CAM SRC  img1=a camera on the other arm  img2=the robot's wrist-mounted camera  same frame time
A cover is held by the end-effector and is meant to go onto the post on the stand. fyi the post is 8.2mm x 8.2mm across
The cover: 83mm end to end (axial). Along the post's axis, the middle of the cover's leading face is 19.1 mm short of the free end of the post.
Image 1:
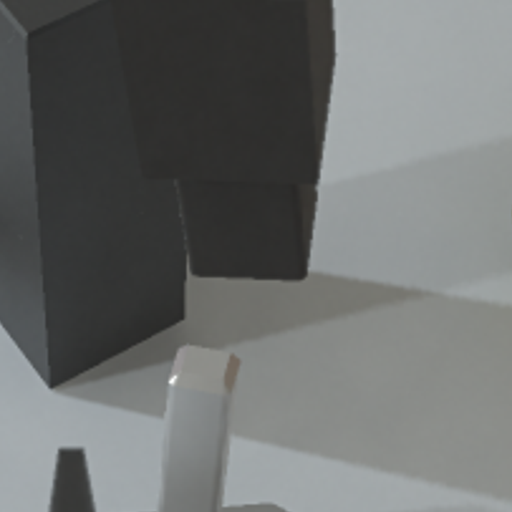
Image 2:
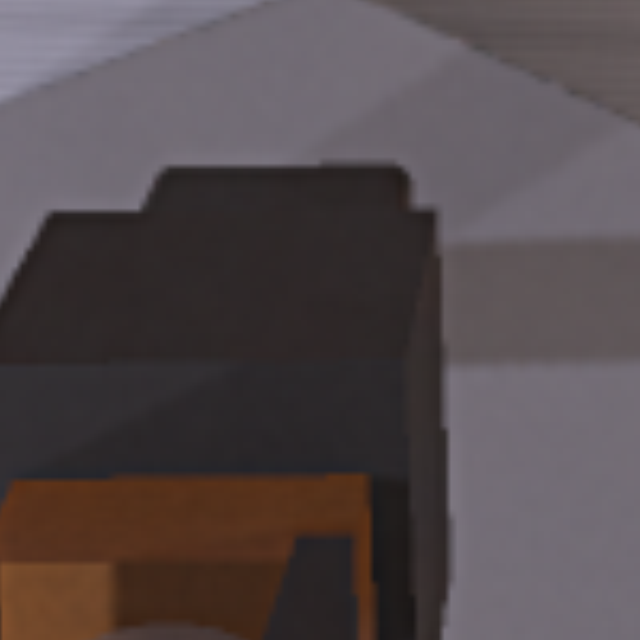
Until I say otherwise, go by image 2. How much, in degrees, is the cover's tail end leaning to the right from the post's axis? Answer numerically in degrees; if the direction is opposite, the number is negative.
-8
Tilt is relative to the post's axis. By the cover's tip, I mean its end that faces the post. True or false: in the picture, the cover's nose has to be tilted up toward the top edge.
False
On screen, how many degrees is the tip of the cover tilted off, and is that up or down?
15°, up
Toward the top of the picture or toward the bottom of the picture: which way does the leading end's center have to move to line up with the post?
down
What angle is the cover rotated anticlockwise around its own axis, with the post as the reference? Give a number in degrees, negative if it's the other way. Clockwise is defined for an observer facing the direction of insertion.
3
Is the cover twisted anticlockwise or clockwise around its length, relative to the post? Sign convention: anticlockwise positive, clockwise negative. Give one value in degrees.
3
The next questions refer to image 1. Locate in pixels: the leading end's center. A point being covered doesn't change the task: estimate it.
[254, 234]
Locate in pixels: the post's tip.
[205, 362]
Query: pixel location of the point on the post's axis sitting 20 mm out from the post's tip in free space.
[219, 236]
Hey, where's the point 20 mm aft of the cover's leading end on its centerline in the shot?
[241, 120]
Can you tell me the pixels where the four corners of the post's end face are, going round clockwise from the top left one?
[188, 344], [231, 352], [223, 380], [179, 371]
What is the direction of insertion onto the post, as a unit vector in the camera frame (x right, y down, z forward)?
[-0.09, 0.73, 0.68]
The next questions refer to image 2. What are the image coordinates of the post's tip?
[207, 327]
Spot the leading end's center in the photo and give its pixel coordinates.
[288, 287]
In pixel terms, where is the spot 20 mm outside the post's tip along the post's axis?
[217, 336]
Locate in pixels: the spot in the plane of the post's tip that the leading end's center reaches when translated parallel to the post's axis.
[273, 283]
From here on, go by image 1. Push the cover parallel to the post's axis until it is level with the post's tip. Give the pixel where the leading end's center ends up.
[239, 354]
